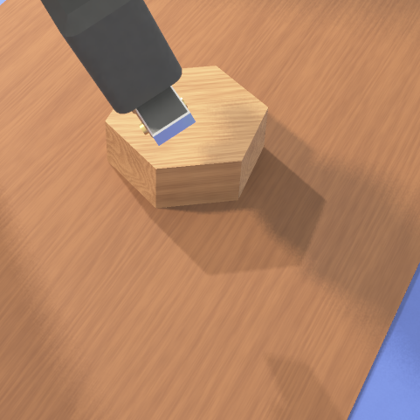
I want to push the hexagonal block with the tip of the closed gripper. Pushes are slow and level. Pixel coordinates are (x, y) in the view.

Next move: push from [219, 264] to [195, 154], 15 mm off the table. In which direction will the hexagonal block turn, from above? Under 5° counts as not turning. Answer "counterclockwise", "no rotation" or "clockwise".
no rotation
